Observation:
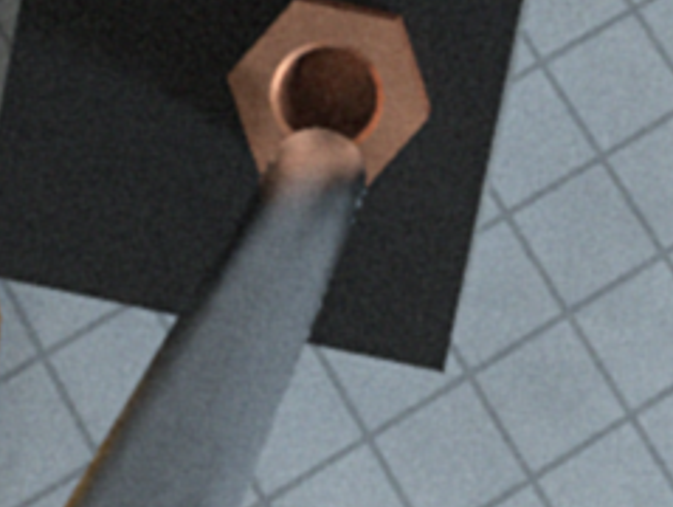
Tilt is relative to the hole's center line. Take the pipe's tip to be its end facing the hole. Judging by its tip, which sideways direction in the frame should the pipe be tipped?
Left

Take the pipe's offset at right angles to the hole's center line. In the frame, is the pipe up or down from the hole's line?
It's down from the line in the frame.

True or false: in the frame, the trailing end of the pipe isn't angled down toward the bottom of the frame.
False

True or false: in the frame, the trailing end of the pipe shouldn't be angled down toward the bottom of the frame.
True
